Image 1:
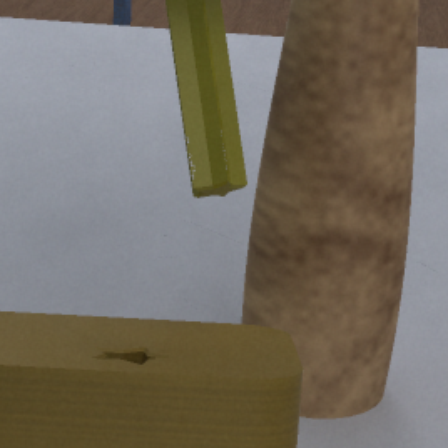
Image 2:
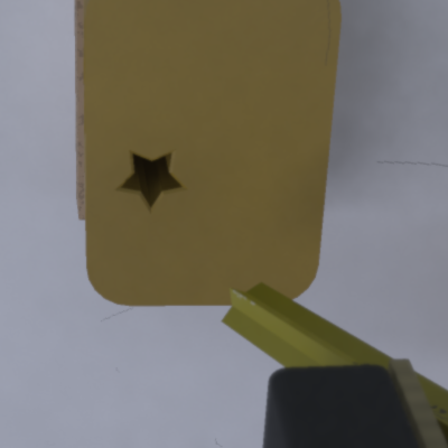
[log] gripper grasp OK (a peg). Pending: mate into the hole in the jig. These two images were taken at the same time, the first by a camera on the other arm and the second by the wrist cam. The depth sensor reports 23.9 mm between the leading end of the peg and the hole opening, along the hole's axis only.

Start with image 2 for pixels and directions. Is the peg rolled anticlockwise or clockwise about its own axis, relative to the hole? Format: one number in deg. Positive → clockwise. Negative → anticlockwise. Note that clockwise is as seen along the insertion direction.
-2
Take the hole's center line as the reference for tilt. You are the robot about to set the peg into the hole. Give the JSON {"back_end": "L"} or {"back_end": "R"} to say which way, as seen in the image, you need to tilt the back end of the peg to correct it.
{"back_end": "L"}
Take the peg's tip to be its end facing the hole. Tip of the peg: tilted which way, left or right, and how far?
20° to the left
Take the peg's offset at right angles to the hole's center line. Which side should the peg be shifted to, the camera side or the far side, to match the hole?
The camera side, 15 mm.
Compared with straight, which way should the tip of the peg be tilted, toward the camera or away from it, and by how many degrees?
Toward the camera, 6°
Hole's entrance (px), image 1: (129, 354)
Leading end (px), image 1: (217, 191)
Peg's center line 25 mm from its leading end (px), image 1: (195, 37)
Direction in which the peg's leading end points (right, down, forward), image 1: [0.14, 0.99, -0.07]
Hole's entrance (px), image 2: (151, 178)
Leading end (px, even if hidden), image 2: (244, 306)
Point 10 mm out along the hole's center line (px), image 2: (156, 202)
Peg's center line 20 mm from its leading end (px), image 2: (313, 351)
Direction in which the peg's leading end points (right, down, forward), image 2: [-0.31, -0.15, 0.94]
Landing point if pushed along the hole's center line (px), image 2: (223, 239)
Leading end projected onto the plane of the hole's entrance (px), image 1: (208, 342)
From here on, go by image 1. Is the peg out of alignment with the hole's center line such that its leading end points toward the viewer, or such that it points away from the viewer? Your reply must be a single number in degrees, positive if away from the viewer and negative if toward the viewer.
-19
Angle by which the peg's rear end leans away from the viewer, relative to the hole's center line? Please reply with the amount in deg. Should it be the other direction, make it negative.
+19
